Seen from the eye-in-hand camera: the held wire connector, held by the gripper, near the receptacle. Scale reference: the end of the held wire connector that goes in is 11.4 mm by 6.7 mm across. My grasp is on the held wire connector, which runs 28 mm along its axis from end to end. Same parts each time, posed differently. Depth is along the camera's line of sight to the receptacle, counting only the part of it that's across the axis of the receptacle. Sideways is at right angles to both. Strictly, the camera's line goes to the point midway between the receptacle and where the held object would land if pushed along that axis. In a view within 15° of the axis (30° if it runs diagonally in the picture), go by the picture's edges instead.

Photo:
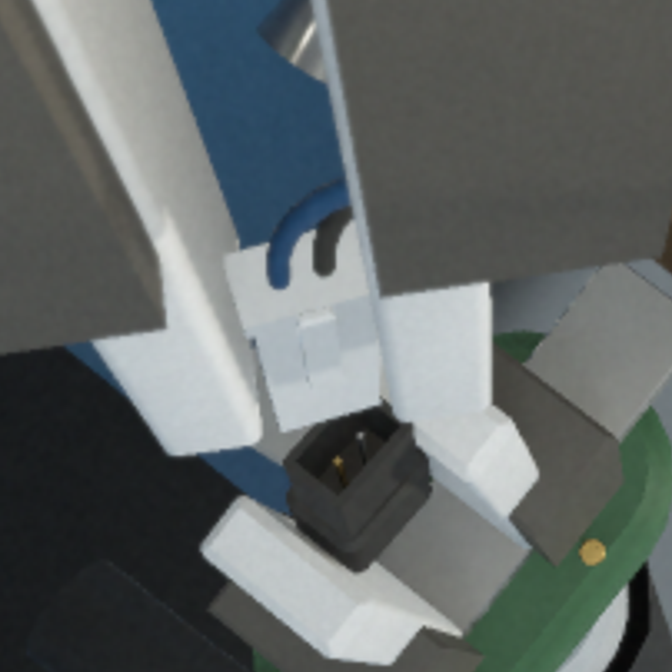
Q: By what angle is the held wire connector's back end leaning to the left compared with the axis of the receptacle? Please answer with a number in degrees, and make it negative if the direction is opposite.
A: -2

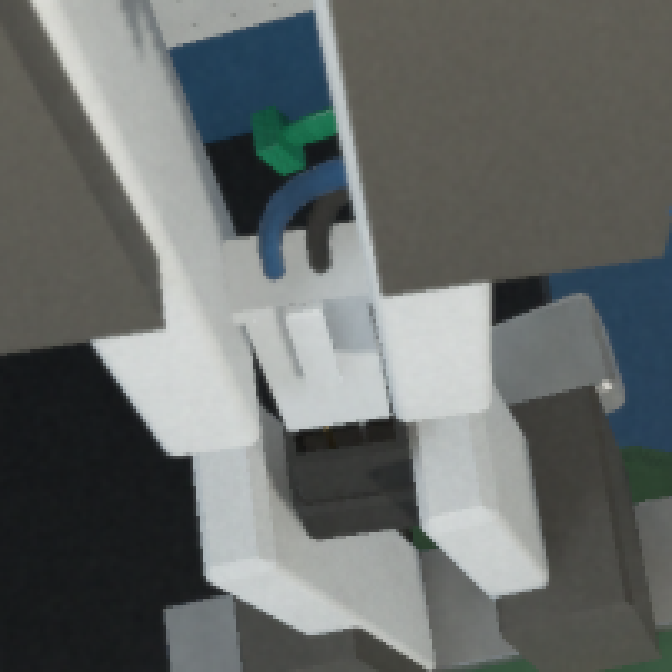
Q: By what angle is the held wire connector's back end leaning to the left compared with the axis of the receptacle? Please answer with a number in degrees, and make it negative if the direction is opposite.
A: 0

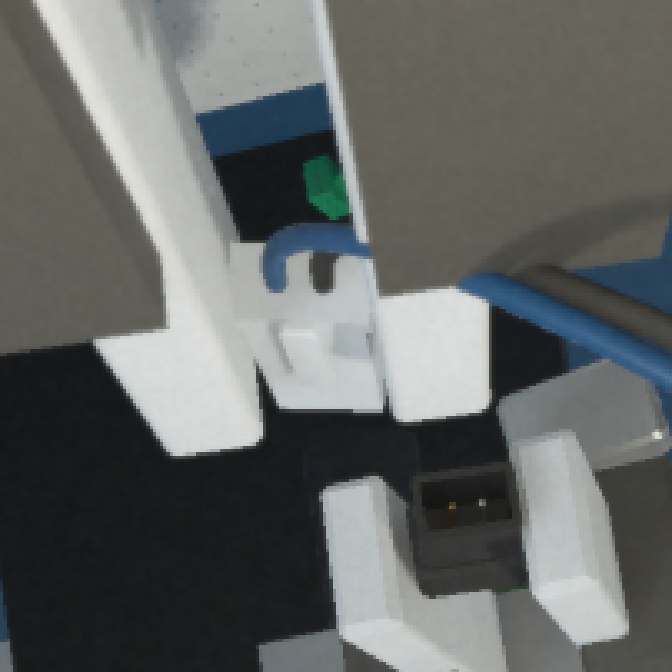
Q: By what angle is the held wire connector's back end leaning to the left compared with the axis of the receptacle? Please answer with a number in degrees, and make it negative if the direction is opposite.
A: 0

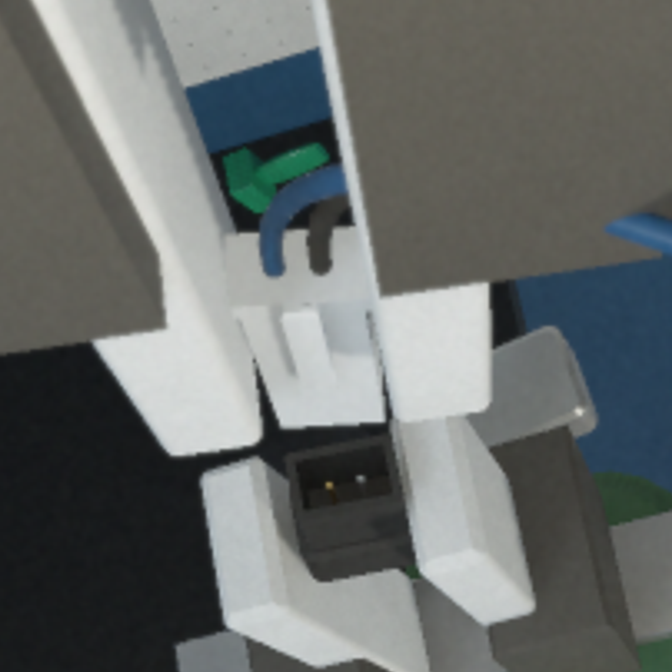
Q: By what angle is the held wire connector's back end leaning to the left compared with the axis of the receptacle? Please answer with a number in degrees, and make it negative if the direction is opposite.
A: -1

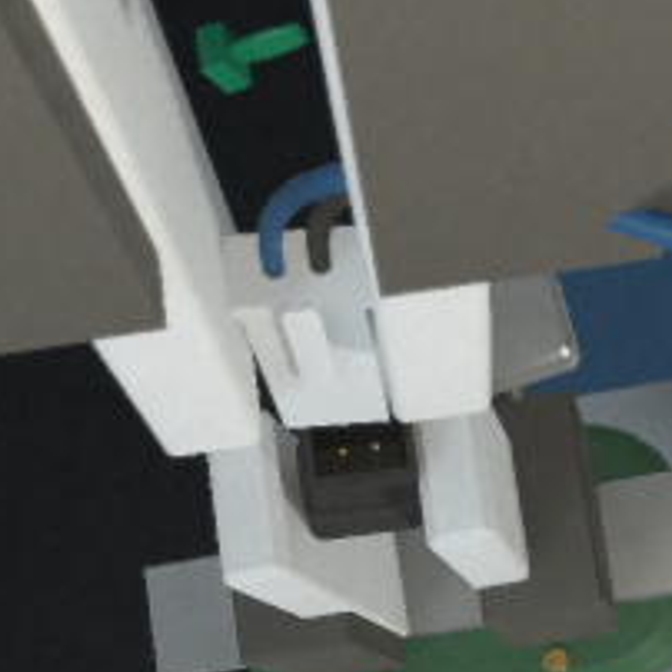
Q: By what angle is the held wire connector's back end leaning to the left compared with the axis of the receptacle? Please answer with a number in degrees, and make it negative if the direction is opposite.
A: 4

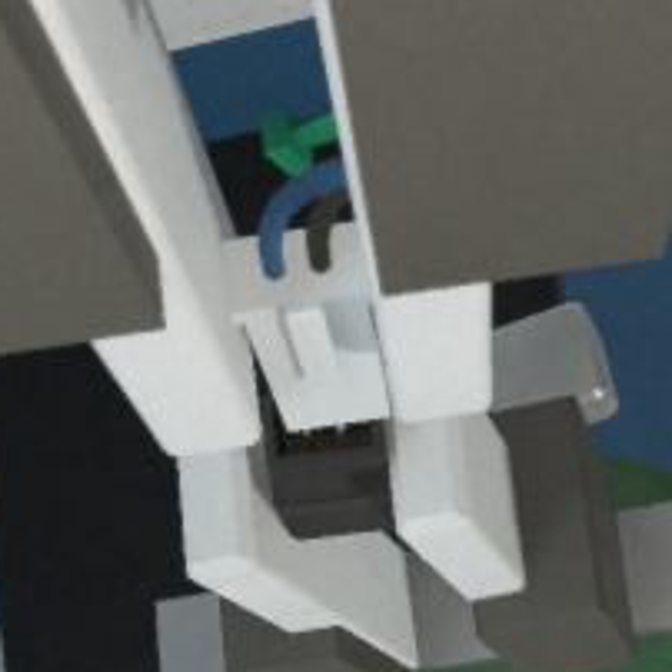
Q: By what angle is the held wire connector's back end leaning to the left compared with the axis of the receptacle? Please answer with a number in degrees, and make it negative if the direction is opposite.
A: 0

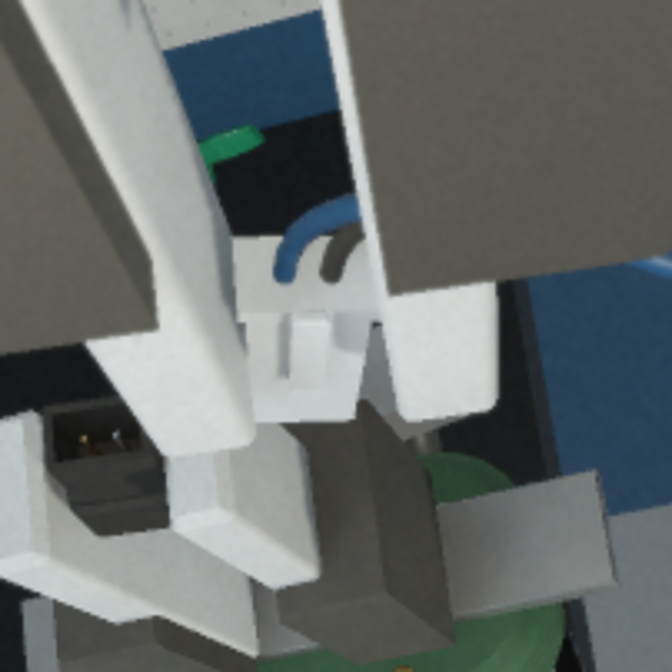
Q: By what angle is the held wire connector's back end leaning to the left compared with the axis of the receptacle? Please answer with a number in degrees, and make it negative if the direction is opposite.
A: -8

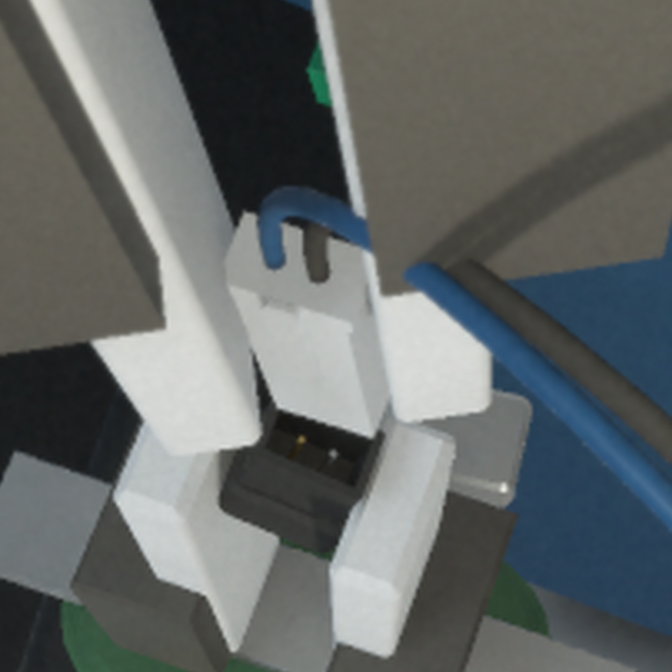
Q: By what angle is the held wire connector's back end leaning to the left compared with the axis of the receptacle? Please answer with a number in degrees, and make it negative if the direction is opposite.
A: 19
